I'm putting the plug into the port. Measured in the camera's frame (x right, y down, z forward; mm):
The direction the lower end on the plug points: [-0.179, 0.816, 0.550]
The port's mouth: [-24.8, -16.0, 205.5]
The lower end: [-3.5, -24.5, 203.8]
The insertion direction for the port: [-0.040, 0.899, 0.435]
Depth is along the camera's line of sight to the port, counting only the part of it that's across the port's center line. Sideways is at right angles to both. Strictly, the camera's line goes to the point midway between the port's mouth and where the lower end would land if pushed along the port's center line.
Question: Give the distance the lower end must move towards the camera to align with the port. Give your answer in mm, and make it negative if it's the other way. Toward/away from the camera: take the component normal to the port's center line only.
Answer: 0.9
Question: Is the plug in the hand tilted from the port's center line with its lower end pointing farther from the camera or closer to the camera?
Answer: Farther
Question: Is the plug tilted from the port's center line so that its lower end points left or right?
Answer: Left
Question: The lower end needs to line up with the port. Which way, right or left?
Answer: Left
